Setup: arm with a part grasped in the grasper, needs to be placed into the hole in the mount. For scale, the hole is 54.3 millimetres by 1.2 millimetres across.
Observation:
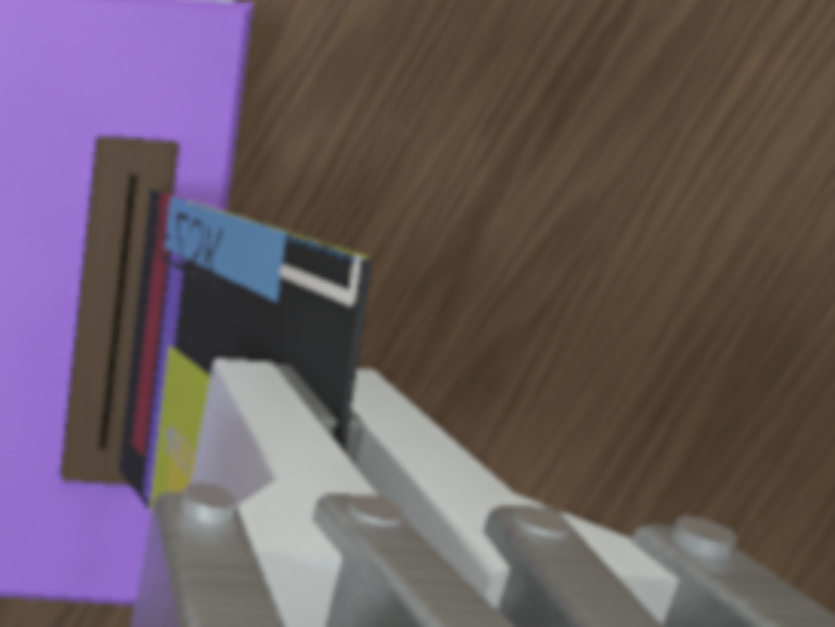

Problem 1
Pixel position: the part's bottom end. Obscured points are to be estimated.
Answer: (136,332)
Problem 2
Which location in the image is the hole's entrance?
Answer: (119,315)
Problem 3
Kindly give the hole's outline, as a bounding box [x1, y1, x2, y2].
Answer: [101, 181, 137, 444]
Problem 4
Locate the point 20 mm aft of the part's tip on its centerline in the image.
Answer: (166,357)
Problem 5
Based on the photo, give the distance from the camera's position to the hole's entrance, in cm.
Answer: 22.4 cm
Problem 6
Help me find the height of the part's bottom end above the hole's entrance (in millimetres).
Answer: 7
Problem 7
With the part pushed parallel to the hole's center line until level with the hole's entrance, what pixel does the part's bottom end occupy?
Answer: (127,323)
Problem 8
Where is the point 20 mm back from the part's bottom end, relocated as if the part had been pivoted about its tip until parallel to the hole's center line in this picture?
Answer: (163,358)
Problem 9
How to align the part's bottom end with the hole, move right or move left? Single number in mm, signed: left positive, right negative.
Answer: +2
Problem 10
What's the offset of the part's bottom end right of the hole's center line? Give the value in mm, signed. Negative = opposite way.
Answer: +2
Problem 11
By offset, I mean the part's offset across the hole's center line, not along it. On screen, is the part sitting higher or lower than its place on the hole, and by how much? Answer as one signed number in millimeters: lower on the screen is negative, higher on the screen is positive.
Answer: -2 mm
